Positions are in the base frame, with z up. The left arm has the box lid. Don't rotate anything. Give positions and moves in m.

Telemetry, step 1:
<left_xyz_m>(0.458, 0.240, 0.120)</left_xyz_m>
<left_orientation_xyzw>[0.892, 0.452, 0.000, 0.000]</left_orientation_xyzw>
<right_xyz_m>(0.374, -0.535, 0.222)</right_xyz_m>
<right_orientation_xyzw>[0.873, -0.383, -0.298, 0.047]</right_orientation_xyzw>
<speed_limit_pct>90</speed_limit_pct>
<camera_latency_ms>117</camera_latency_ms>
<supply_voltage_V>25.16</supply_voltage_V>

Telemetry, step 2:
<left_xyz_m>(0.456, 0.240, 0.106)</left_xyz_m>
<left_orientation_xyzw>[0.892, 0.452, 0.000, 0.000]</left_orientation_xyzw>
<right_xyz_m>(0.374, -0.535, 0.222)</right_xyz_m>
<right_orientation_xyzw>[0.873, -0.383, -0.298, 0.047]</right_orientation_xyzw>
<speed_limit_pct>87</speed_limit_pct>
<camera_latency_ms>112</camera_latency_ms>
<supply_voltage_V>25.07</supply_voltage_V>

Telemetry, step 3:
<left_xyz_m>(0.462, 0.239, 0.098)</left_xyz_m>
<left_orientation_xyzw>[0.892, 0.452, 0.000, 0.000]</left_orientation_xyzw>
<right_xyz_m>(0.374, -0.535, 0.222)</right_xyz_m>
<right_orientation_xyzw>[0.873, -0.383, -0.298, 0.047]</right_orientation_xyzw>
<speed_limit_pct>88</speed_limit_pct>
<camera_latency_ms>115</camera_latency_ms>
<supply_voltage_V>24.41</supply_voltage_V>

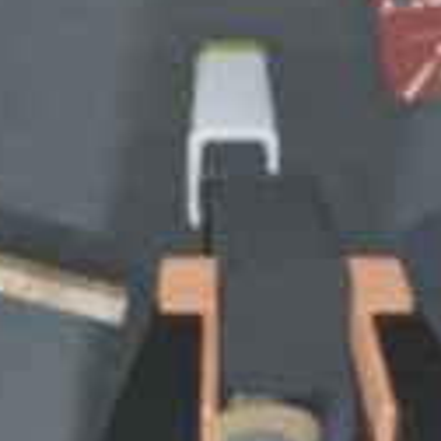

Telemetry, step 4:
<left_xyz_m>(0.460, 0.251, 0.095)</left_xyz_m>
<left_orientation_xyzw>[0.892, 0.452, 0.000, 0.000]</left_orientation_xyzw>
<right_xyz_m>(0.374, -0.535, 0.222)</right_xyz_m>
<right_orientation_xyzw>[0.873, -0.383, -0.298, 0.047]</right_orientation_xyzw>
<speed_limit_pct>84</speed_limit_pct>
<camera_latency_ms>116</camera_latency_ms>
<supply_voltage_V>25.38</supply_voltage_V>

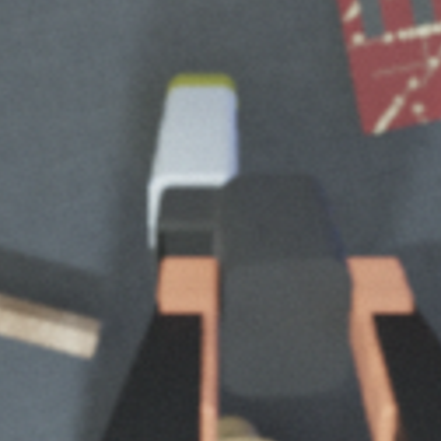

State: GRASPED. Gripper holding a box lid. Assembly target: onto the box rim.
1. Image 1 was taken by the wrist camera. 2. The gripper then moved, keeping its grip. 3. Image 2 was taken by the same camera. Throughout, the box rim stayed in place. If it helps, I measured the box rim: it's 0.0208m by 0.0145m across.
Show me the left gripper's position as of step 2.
(0.456, 0.240, 0.106)
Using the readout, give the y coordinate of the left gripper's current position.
0.251 m
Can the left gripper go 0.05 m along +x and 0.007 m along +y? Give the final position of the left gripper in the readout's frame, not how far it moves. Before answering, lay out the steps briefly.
Now at (0.460, 0.251, 0.095)
Move by (0.050, 0.007, 0.000)
x: 0.460 + 0.050 = 0.510
y: 0.251 + 0.007 = 0.258
z: 0.095 + 0.000 = 0.095
=> (0.510, 0.258, 0.095)
